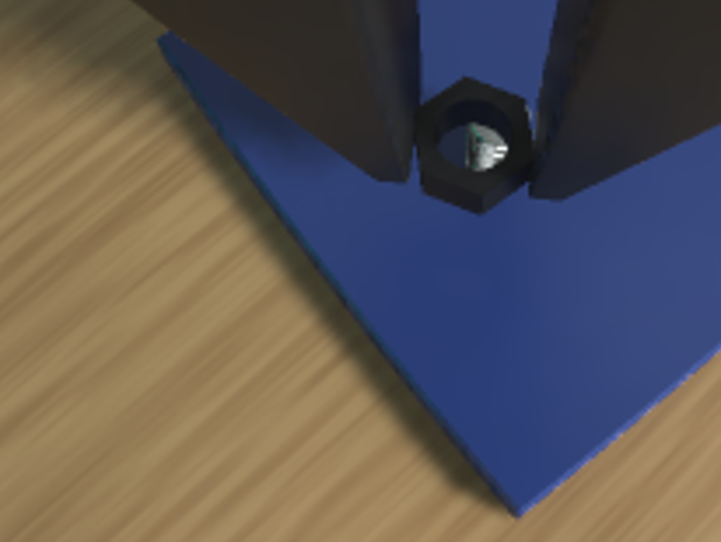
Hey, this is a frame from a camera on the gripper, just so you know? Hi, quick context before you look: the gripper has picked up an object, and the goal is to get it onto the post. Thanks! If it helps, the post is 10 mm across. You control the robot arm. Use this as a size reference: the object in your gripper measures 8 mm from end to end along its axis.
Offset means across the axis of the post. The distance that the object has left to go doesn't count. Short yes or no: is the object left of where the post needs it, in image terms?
Yes
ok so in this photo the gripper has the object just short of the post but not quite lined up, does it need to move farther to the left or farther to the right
farther to the right
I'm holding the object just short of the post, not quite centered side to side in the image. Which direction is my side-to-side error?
Leftward.
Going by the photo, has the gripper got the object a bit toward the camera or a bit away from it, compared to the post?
A bit toward the camera, 9.8 mm.
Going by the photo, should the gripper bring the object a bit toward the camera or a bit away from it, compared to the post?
A bit away from the camera, 9.8 mm.
